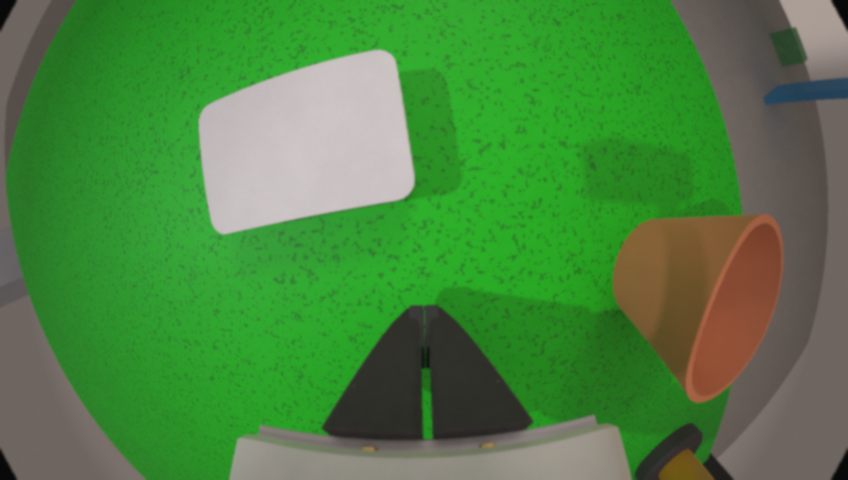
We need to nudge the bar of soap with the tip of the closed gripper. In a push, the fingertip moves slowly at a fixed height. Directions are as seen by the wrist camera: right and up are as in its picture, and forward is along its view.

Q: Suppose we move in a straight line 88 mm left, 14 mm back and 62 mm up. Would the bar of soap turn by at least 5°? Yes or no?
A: Yes

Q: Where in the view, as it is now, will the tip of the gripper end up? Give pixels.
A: (231, 179)
